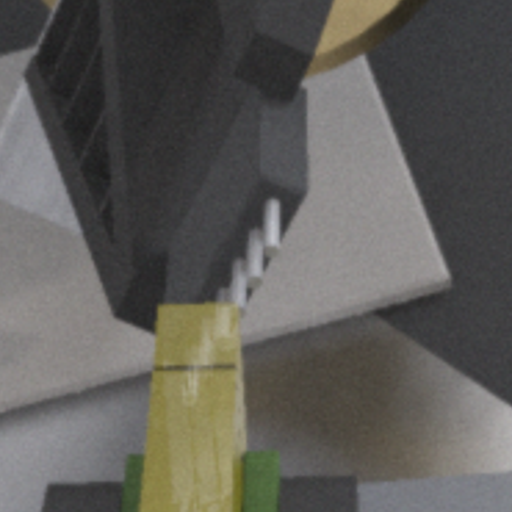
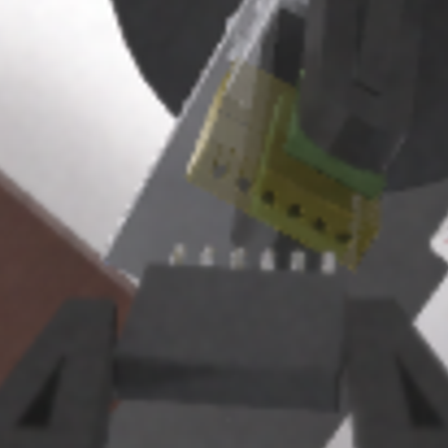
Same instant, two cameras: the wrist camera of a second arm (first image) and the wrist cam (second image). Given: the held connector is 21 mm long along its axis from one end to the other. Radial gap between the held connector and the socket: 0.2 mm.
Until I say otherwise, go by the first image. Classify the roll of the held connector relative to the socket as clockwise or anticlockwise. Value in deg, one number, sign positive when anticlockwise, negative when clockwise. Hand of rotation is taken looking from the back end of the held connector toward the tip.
28
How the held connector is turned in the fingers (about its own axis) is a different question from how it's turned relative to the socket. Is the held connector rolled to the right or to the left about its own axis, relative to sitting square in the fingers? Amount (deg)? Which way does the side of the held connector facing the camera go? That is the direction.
0 degrees
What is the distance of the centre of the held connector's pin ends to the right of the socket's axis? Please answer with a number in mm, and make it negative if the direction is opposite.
1.2
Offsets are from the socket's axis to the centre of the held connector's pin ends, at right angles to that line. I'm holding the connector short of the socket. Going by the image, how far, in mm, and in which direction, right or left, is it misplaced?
1.2 mm, right
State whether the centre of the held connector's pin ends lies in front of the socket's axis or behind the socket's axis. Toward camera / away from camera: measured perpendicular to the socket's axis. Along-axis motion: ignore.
in front
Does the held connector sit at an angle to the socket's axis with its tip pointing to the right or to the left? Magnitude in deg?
0 degrees
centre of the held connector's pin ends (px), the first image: [230, 327]
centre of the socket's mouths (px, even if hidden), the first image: [206, 420]
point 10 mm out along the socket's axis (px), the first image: [211, 332]
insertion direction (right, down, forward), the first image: [-0.03, 0.46, -0.89]
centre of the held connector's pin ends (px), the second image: [254, 254]
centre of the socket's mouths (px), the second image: [281, 206]
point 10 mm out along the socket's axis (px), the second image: [272, 254]
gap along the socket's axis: 8.8 mm
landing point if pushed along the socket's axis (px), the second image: [263, 211]
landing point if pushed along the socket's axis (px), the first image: [227, 405]
